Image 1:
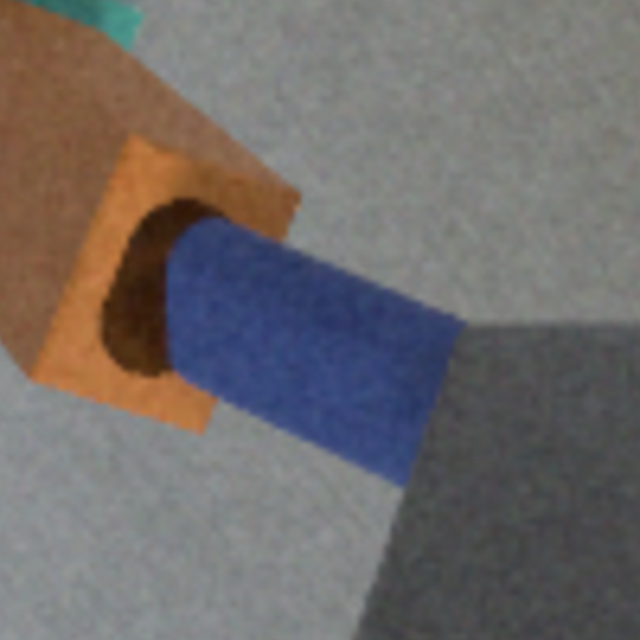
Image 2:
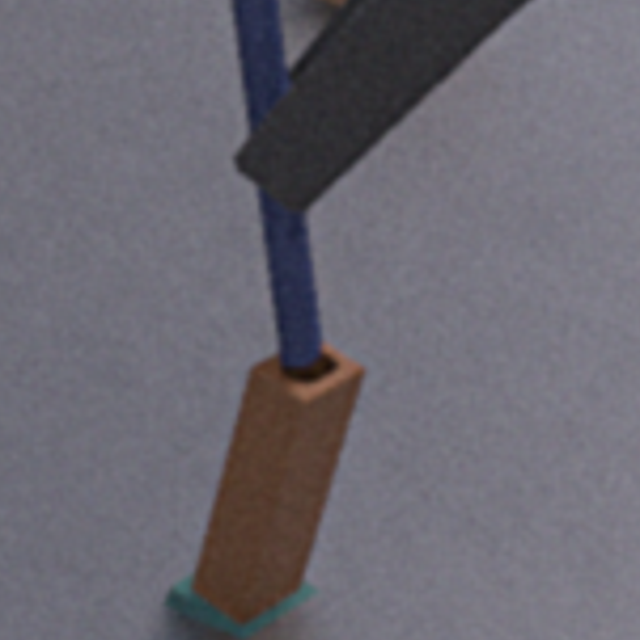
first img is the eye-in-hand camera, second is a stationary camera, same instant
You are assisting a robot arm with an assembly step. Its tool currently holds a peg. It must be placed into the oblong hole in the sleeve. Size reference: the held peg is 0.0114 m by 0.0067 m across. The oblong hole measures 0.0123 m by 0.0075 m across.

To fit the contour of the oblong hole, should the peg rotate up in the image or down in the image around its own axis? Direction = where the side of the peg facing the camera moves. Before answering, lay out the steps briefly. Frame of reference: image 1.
Across its tip, its midline runs from (205, 220) to (213, 383)
Matched to the oblong hole, that would run from (238, 220) to (180, 385)
So it's rolled about 27° down in the image
So: Up
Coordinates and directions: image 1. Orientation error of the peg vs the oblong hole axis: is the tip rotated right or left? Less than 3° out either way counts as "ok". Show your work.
Tip at (209, 303)
10 mm back along its center line: (307, 347)
If it were straight, that would be at (255, 349)
The difference has a component of 55.1 px right
At about 15.7 px/mm, that's 55.1 / 15.7 = 3.5 mm
Its rear end leans asin(3.5 / 10) = 20° that way, so its tip points left
So: Left
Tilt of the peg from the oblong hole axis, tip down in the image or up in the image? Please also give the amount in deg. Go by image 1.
3° up
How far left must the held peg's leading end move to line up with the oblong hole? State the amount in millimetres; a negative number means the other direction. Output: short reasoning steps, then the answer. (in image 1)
Tip at (209, 303), oblong hole at (169, 288)
Gap along the axis ≈ 2.4 mm
Pushed straight in, it lands at (199, 292)
Its miss has a component of 30.1 px right
Scale that way ≈ 15.14 px/mm
Offset = 30.1 / 15.14 = 2.0 mm
So: +2.0
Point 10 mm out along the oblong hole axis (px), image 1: (212, 333)
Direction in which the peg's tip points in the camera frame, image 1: [-0.70, -0.29, 0.65]
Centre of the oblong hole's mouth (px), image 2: (308, 366)
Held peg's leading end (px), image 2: (301, 350)
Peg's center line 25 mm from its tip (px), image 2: (284, 222)
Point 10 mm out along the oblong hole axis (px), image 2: (321, 321)
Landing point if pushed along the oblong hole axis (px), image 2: (298, 361)
